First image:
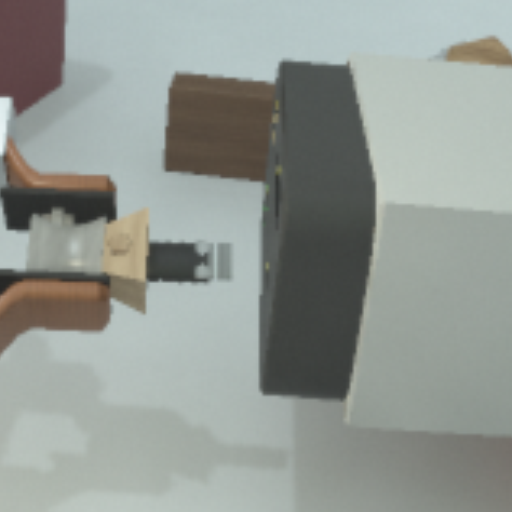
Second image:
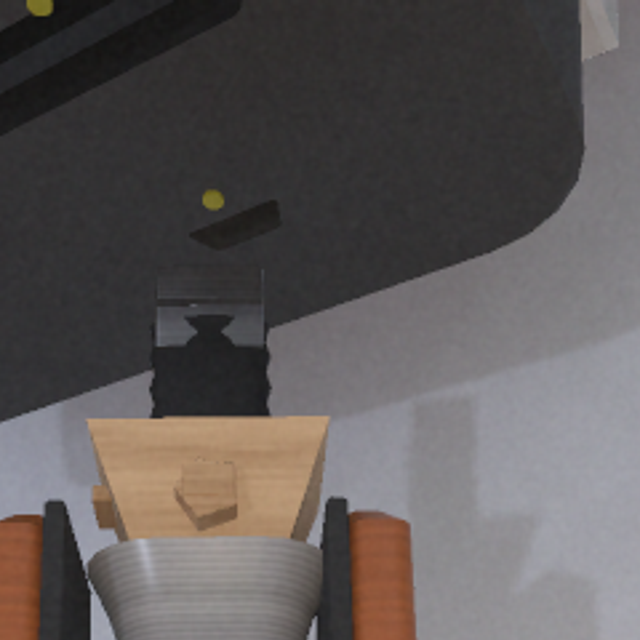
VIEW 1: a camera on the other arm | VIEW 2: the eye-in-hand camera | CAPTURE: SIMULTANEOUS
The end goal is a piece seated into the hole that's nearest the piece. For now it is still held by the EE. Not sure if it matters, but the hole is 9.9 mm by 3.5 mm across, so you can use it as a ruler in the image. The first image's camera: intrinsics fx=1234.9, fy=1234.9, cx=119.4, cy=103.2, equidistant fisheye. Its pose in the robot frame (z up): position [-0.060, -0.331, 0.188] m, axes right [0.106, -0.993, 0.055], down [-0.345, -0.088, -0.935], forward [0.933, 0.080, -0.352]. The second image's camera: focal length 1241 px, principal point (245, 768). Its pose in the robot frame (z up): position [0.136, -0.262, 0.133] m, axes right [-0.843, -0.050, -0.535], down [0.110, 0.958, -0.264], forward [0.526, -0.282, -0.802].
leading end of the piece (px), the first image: (231, 264)
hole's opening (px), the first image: (266, 283)
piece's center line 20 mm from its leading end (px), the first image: (145, 260)
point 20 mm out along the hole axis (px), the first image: (180, 275)
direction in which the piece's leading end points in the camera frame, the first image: [1.00, 0.03, -0.05]
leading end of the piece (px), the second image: (209, 276)
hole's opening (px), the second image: (239, 228)
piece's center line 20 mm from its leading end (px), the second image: (210, 473)
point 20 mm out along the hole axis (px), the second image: (228, 411)
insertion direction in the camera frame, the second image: [0.05, -0.96, 0.28]
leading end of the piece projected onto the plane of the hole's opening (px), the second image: (215, 200)
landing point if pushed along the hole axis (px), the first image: (268, 267)

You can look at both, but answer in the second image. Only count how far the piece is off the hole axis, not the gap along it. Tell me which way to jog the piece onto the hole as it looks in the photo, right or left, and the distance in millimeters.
Right, 2.5 millimeters

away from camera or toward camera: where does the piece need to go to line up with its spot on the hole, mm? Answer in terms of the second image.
away from camera, 3.5 mm

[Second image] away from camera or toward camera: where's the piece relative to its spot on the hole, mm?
toward camera, 3.5 mm

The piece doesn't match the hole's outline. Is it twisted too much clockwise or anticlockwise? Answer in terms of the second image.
clockwise

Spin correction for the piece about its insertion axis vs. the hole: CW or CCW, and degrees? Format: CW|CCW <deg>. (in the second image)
CCW 32

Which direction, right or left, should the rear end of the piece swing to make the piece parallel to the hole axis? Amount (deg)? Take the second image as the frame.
4° left

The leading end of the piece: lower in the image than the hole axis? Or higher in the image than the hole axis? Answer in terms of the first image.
higher

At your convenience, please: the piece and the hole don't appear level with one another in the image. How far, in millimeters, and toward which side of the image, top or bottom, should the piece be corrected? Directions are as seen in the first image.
Toward the bottom, 3.8 mm

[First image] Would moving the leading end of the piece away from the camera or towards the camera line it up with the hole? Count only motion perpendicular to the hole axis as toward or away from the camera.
away

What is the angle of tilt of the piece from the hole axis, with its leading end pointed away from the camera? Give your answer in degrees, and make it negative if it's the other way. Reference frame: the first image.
1
